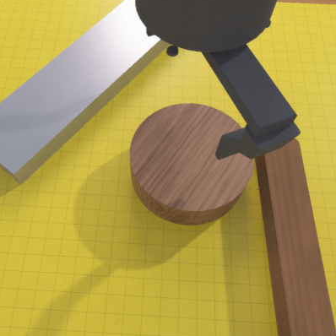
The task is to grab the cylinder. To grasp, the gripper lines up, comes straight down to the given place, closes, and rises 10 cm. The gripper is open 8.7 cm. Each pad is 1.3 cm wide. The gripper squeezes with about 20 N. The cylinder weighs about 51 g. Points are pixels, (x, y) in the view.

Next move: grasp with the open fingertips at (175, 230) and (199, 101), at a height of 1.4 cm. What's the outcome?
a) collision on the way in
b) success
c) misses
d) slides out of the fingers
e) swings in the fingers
b
